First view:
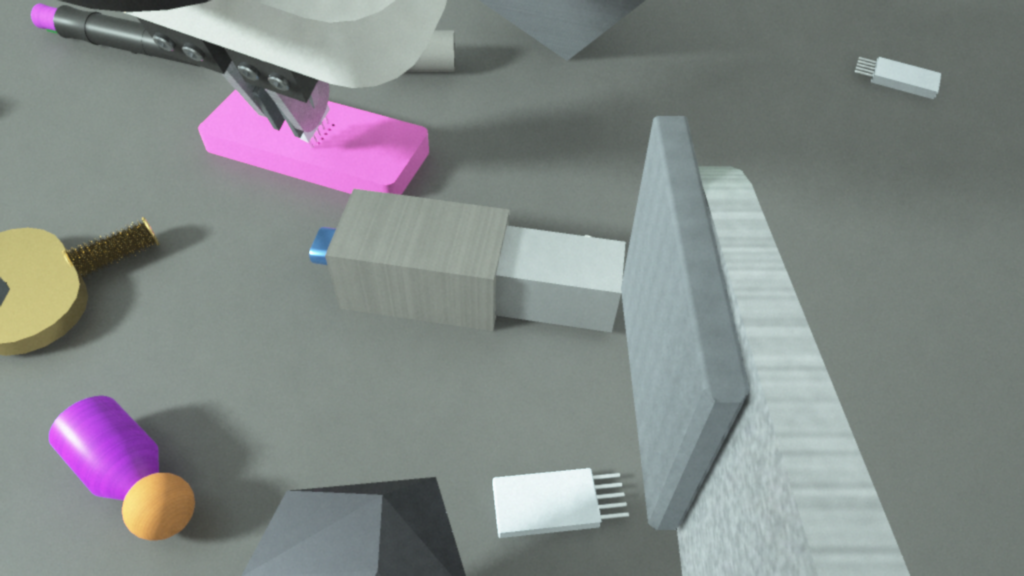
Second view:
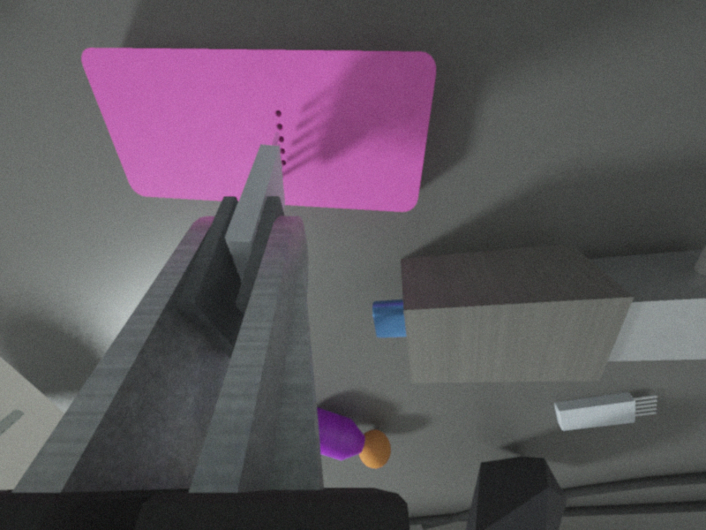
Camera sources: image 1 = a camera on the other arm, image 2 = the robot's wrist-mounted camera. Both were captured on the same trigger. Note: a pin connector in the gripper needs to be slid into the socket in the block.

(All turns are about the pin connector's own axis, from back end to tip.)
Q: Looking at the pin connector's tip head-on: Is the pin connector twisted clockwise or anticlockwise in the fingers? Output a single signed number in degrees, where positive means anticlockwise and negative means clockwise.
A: 6.4
